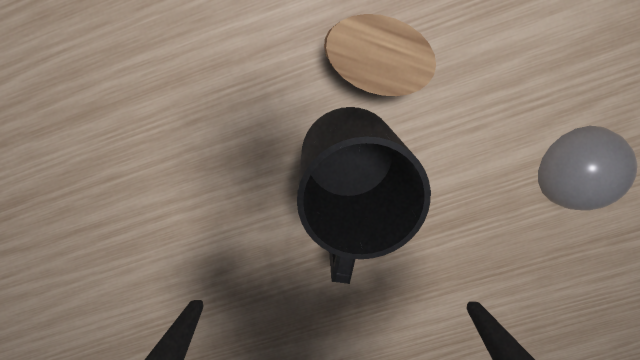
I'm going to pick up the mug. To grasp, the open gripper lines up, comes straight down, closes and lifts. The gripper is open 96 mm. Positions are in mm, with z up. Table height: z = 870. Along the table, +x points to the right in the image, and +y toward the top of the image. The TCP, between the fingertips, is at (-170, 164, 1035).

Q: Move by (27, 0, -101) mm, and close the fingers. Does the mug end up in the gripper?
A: Yes.

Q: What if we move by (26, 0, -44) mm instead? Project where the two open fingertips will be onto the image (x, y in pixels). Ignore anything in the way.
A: (284, 241) and (485, 243)

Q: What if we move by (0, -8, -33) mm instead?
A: (225, 268) and (435, 269)

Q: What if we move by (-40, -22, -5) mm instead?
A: (109, 343) and (353, 343)
